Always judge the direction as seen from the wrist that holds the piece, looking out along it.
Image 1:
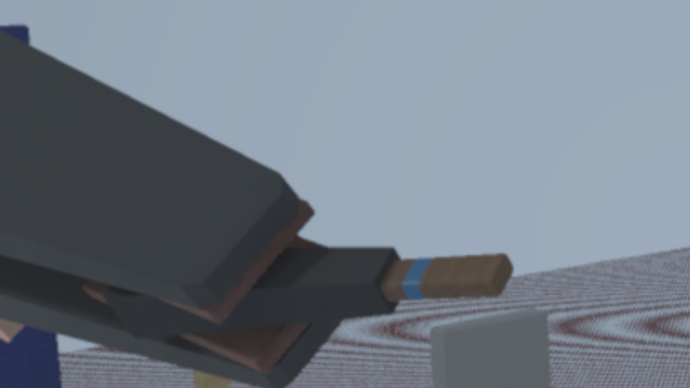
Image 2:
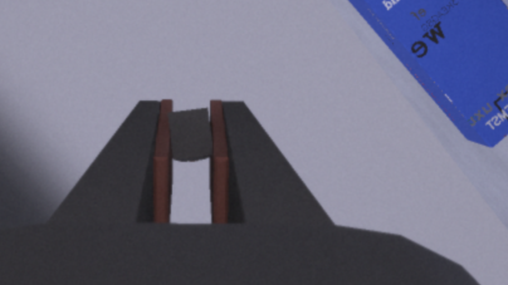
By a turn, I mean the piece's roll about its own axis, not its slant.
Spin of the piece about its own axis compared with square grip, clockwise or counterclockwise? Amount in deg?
Counterclockwise, 7°
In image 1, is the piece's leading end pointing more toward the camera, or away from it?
Toward
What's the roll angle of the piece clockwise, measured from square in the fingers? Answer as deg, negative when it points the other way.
-7
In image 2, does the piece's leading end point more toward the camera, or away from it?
Away
